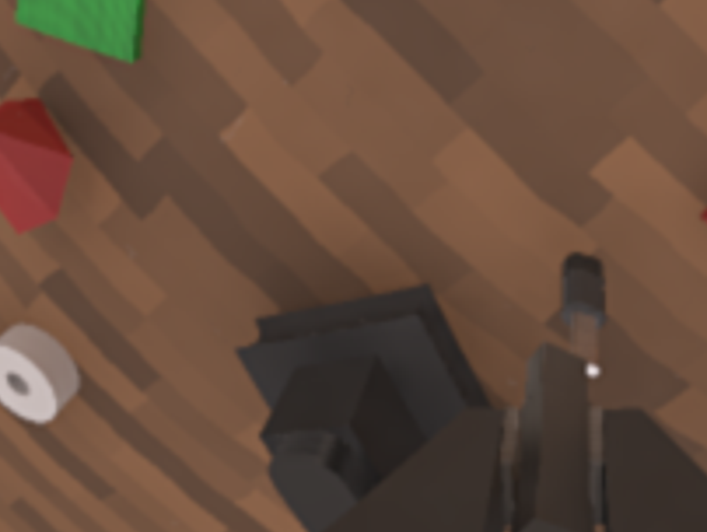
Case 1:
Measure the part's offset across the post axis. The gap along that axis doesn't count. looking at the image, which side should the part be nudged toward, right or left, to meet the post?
right
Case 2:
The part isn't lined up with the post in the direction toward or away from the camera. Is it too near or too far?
Too near
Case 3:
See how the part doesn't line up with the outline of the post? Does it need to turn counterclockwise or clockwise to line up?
counterclockwise
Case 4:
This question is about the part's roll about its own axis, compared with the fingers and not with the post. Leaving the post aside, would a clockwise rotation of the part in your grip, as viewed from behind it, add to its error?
Yes
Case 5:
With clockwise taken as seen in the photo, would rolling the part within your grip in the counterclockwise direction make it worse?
No
